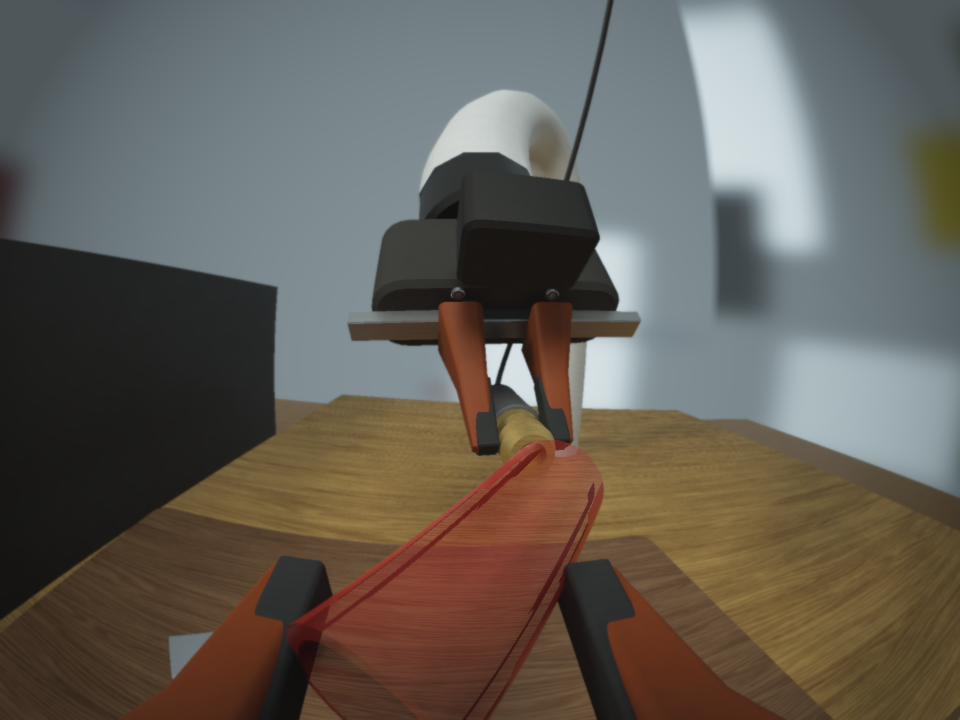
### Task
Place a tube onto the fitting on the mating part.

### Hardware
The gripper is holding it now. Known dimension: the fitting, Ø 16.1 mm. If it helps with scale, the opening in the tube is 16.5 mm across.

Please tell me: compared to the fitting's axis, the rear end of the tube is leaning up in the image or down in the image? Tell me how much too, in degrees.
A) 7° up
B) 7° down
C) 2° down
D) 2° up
C

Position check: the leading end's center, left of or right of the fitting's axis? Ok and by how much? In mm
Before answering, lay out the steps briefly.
Leading end at (553, 487), fitting at (532, 456)
Gap along the axis ≈ 27.9 mm
Pushed straight on, it lands at (525, 445)
Its miss has a component of 7.3 px left
Scale that way ≈ 3.65 px/mm
Offset = 7.3 / 3.65 = 2.0 mm
Answer: Left, 2.0 mm

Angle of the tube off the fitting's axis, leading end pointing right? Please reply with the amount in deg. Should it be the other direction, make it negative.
32

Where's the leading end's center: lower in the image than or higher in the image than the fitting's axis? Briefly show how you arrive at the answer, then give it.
Leading end at (553, 487), fitting at (532, 456)
Gap along the axis ≈ 27.9 mm
Pushed straight on, it lands at (525, 445)
Its miss has a component of 11.8 px up in the image
Scale that way ≈ 3.52 px/mm
Offset = 11.8 / 3.52 = 3.4 mm
Answer: Higher
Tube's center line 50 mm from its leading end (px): (391, 677)
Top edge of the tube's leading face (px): (556, 439)
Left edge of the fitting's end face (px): (509, 457)
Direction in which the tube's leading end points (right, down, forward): [0.46, -0.11, 0.88]
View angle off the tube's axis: 30°
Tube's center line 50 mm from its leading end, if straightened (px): (690, 686)
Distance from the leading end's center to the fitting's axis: 3.9 mm
